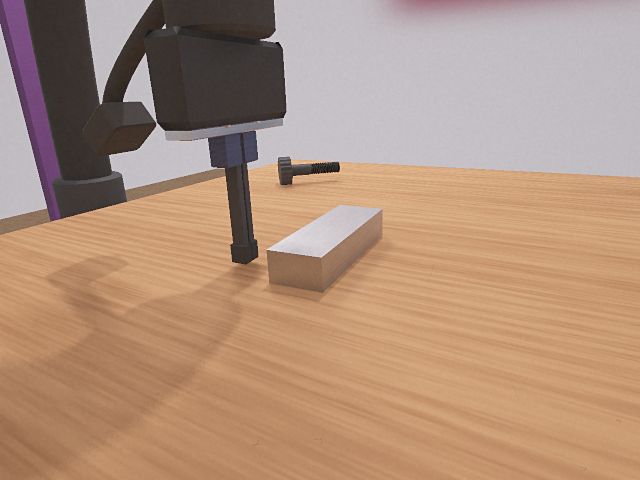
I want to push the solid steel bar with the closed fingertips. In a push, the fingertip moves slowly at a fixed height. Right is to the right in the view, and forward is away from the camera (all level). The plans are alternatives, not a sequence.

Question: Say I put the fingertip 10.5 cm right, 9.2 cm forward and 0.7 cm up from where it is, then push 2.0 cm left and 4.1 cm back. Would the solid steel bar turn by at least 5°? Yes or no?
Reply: No

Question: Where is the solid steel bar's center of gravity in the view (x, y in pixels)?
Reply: (332, 241)

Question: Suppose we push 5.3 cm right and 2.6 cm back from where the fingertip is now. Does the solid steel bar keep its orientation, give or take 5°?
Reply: No.

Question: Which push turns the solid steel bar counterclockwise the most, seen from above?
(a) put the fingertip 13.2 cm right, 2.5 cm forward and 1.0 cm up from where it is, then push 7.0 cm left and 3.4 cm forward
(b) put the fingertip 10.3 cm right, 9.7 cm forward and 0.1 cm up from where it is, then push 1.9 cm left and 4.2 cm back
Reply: (a)

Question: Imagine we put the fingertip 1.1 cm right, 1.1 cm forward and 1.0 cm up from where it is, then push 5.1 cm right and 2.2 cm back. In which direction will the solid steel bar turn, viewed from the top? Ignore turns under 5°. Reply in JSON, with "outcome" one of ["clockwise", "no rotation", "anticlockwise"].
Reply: {"outcome": "anticlockwise"}

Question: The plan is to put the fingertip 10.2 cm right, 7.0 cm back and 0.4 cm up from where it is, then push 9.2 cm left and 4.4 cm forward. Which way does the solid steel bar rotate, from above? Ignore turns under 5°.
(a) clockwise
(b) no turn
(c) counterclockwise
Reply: a

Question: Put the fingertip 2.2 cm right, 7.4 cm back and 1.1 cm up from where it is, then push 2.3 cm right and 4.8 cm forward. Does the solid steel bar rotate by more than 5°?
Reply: No

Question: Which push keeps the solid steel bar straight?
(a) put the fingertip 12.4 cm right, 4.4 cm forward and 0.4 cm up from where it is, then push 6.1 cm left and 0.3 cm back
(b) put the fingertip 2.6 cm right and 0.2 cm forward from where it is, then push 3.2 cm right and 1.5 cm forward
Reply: (b)

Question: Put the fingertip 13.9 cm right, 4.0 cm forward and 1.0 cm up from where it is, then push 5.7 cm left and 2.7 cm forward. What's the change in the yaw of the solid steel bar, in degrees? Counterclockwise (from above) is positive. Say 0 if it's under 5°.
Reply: 24
